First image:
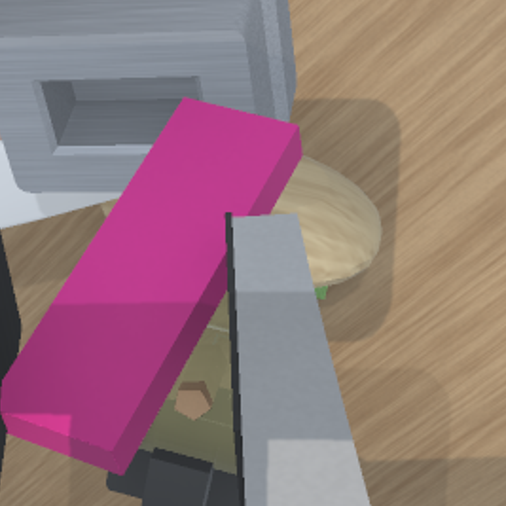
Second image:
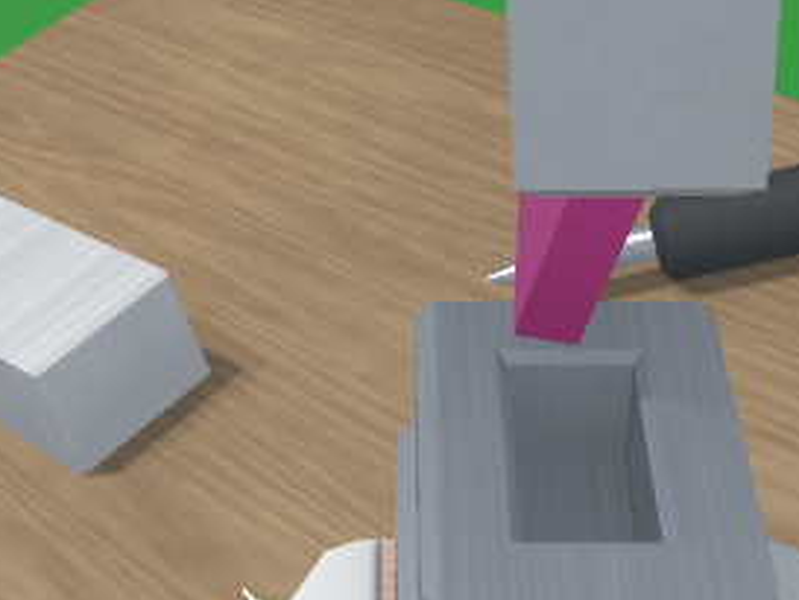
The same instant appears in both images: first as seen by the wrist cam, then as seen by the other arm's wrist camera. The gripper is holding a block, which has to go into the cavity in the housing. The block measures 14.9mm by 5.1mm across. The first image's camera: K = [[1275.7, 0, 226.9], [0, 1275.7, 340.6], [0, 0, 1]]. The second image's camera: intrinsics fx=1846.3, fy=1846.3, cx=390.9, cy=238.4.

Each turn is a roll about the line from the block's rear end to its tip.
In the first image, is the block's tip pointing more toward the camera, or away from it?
Away
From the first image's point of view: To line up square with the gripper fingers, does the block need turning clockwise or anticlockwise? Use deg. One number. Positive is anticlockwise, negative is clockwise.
-6
